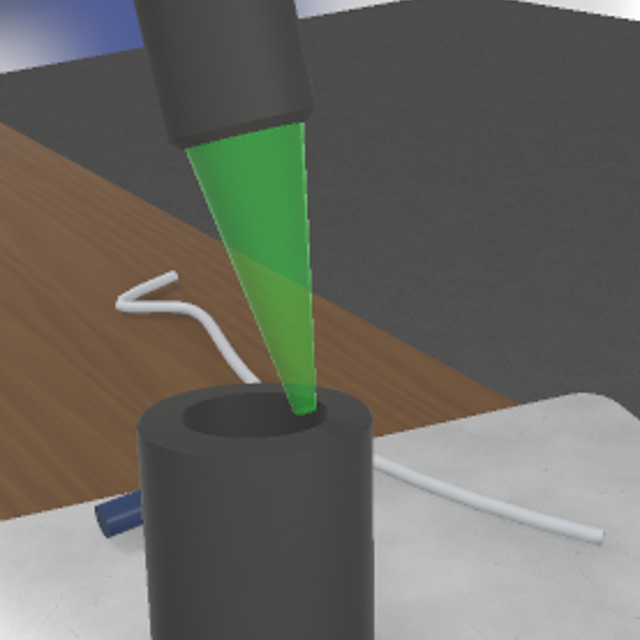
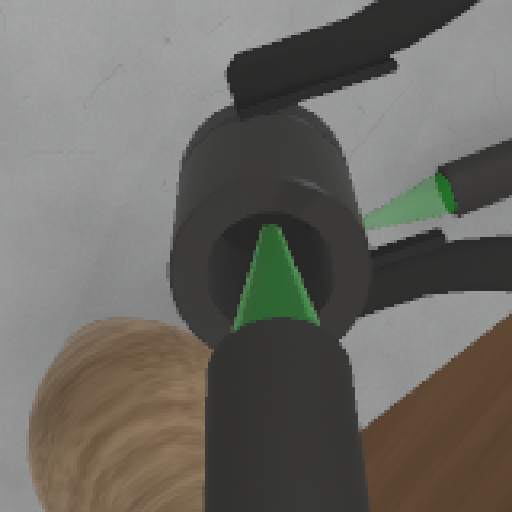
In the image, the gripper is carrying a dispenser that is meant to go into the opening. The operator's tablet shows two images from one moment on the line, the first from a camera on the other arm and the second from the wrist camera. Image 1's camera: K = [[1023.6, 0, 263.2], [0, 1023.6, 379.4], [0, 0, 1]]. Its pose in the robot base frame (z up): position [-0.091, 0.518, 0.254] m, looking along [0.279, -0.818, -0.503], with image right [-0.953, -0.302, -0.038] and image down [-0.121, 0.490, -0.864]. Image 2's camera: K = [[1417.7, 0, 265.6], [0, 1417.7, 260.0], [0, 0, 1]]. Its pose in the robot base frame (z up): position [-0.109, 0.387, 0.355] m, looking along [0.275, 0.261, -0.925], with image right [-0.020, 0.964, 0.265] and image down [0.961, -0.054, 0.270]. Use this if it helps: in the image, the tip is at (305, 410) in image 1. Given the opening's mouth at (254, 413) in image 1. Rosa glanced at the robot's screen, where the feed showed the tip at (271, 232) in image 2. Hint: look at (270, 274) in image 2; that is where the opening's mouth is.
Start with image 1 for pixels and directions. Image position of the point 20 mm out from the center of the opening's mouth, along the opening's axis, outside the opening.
(247, 222)
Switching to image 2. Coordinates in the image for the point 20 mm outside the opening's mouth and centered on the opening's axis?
(275, 339)
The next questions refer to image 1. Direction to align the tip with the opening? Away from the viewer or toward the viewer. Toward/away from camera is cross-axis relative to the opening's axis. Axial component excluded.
Away
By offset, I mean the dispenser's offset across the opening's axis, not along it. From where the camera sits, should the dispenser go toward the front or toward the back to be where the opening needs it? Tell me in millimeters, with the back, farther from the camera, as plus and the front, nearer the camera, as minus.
+1.5 mm
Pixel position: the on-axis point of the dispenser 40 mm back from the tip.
(216, 12)
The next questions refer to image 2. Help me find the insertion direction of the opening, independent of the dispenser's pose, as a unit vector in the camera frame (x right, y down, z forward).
[-0.02, -0.34, 0.94]
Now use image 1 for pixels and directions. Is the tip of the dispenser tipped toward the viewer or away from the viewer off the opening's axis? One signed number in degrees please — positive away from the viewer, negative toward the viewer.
-3
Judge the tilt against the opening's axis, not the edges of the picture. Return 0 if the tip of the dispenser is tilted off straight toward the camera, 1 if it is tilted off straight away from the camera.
0
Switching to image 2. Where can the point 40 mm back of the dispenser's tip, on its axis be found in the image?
(282, 444)
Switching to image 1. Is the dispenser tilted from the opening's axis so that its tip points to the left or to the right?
Right
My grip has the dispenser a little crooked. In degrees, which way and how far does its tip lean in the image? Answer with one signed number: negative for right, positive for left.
-11°
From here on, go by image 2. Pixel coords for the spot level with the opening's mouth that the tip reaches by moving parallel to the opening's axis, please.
(270, 231)
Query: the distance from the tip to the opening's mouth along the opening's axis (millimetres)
0.6 mm
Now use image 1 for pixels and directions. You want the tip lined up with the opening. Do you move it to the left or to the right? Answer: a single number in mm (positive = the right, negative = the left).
-5.3
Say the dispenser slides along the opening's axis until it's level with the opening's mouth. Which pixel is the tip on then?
(305, 416)
